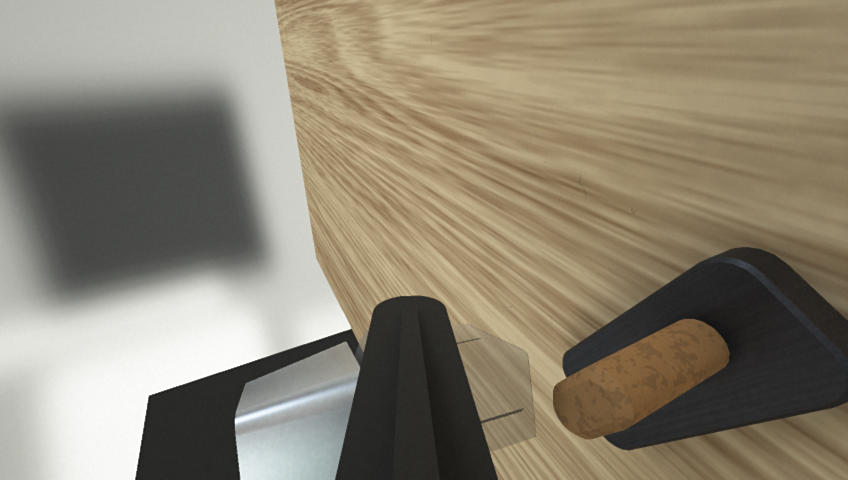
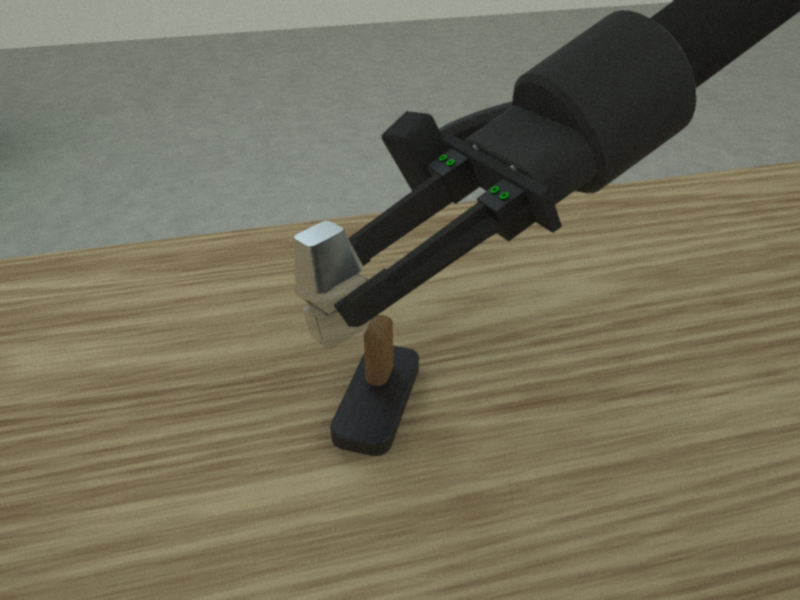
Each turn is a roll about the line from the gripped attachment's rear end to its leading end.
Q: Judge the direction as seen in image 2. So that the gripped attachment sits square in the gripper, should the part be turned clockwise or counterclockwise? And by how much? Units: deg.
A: Clockwise, 13.9°
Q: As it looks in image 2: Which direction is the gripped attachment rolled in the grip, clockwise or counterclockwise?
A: Counterclockwise
